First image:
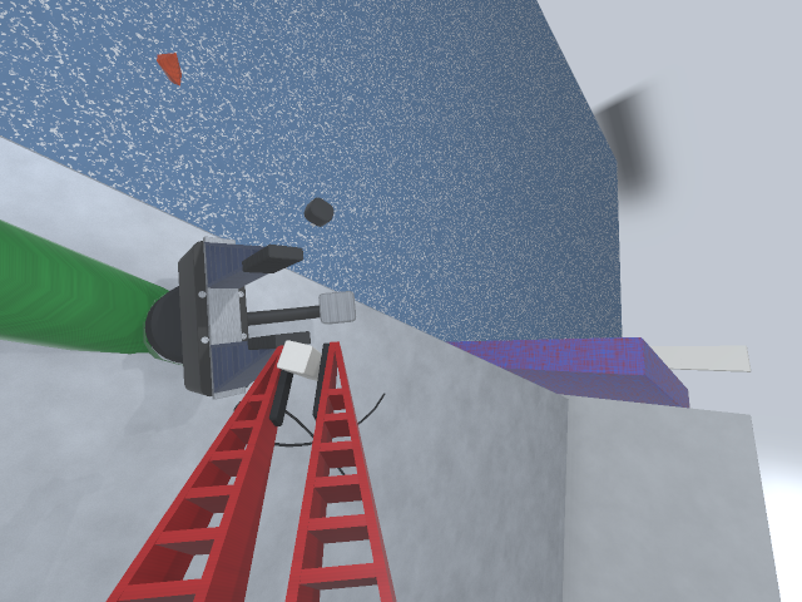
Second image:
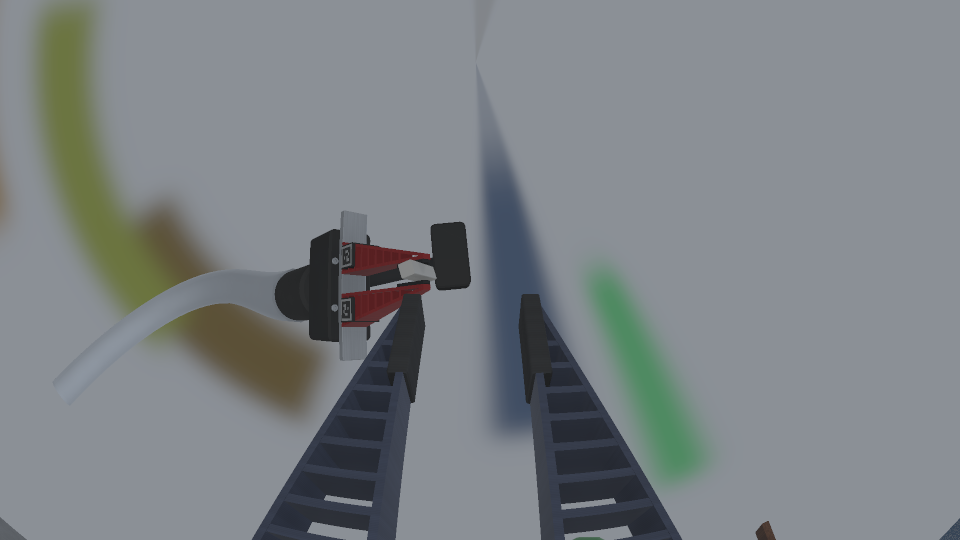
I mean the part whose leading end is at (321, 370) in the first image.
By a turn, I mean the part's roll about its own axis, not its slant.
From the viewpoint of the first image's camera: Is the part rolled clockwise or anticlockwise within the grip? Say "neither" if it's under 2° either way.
Clockwise
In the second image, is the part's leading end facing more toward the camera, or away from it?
Toward
